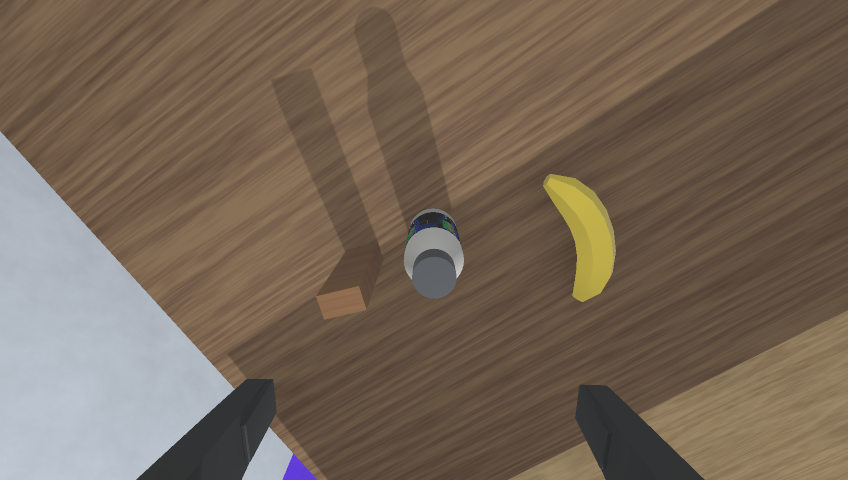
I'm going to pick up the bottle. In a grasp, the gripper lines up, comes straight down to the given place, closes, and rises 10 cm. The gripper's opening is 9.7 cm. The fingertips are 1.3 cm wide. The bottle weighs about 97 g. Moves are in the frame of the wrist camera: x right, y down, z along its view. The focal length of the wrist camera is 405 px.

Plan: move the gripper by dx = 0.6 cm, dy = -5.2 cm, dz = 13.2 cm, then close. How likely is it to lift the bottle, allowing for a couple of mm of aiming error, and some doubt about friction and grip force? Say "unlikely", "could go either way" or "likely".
unlikely

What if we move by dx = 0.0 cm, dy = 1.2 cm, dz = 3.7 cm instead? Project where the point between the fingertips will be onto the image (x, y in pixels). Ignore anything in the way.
(425, 392)

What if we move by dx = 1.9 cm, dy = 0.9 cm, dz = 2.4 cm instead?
(475, 396)
